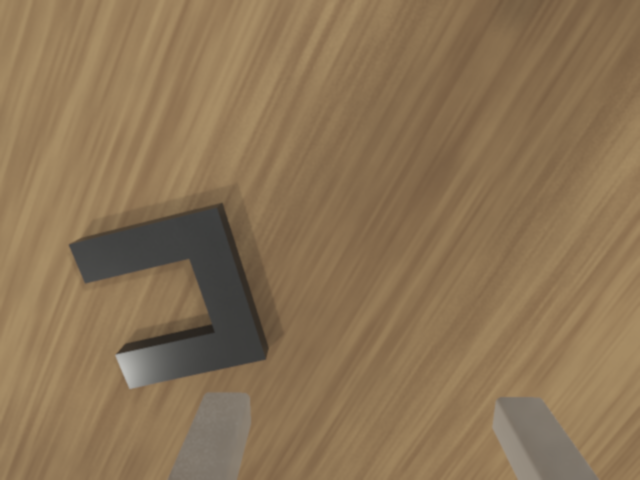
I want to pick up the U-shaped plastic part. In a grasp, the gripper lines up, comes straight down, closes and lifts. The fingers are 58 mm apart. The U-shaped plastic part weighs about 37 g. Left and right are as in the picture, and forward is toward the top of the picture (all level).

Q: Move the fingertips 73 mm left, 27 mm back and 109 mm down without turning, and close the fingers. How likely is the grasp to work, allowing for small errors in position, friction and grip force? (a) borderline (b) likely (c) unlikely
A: b
